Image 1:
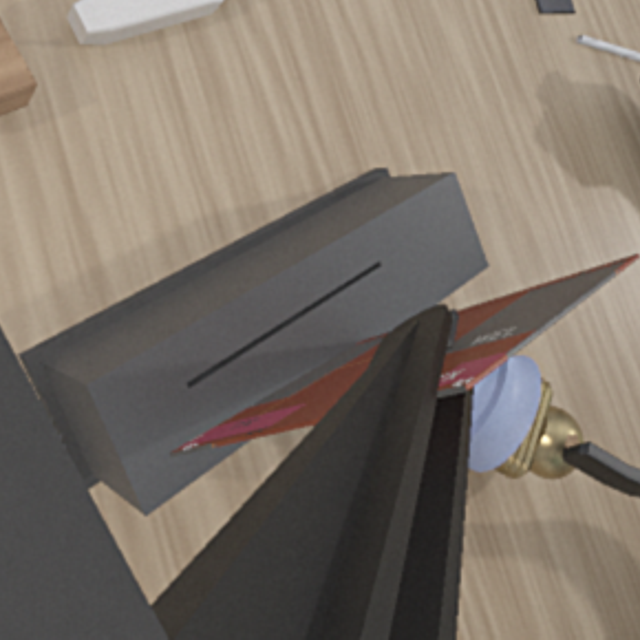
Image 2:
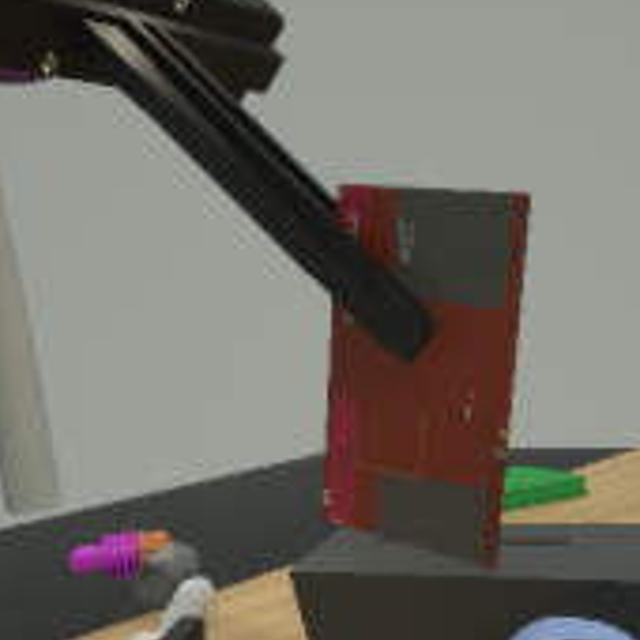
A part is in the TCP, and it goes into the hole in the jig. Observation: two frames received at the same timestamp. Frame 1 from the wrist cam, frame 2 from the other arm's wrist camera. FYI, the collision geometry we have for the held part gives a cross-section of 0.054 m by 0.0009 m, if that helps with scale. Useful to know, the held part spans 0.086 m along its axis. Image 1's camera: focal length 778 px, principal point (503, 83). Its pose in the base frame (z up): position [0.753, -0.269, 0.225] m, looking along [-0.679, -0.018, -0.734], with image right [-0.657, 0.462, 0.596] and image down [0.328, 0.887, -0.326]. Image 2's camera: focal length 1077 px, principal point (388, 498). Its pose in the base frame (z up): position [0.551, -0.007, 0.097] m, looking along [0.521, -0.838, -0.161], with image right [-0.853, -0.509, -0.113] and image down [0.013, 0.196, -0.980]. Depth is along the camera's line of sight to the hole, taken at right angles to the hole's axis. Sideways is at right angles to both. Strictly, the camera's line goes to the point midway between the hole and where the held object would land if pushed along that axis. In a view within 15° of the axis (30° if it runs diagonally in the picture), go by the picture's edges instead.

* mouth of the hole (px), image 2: (468, 541)
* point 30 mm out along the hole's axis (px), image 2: (444, 431)
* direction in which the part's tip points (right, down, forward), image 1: [-0.72, 0.38, 0.58]
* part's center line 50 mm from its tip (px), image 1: (423, 350)

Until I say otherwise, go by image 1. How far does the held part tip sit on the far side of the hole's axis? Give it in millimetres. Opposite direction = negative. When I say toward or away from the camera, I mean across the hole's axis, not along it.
-1
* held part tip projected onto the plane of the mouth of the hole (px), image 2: (408, 560)
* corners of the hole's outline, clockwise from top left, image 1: (189, 380), (377, 262), (379, 267), (192, 386)
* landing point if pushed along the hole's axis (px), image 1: (268, 388)
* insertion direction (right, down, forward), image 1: [-0.68, 0.13, 0.72]

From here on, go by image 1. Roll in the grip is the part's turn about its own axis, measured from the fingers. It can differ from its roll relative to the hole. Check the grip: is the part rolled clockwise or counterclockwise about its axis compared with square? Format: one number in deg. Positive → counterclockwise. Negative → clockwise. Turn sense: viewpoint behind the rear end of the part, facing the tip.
-8
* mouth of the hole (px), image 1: (293, 318)

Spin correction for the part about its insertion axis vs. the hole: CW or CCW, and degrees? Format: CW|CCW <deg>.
CCW 8

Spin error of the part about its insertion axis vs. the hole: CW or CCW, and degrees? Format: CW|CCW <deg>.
CW 8
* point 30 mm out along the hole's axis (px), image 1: (362, 331)
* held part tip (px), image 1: (278, 391)
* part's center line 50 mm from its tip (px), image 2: (418, 344)
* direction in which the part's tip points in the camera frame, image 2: [-0.06, 0.96, 0.26]
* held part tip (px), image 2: (404, 542)
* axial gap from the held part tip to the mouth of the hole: 5 mm

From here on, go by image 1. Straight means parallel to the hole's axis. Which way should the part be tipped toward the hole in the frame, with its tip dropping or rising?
rising

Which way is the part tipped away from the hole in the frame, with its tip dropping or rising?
dropping
